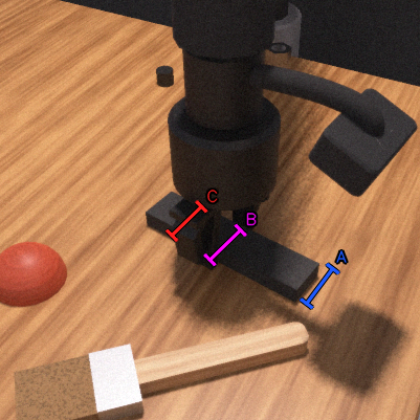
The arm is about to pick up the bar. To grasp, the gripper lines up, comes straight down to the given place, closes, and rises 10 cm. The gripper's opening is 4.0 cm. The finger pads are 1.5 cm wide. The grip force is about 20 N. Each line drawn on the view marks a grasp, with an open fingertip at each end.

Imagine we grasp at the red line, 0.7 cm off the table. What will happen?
It's held firmly, and lifts cleanly.
